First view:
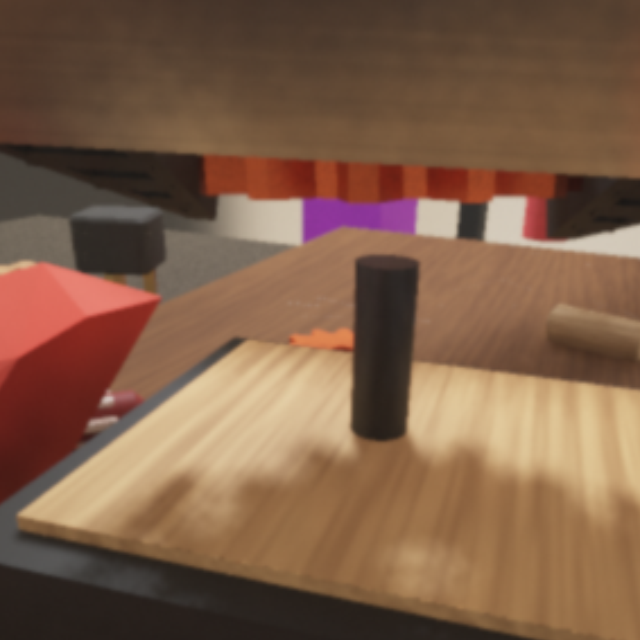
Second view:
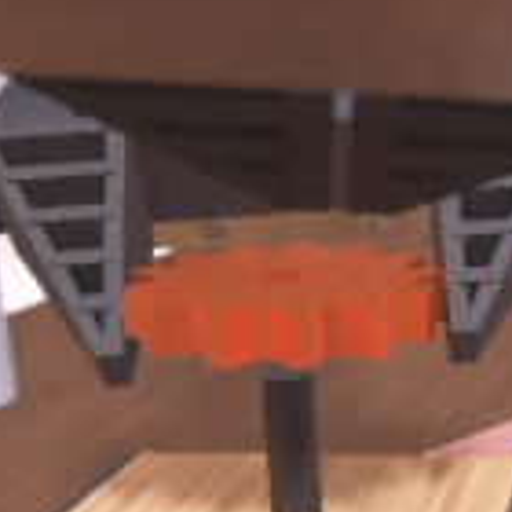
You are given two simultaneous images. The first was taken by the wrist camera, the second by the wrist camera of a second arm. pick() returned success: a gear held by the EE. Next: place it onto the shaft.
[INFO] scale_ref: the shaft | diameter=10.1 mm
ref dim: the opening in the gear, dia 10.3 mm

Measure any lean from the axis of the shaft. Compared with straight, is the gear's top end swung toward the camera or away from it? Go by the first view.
The top end is swung away from the camera.
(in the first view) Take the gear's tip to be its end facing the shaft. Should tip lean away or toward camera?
away
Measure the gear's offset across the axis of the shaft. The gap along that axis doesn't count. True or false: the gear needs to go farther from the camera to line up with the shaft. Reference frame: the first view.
False
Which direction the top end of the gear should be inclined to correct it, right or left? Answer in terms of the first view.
It should be inclined to the right.
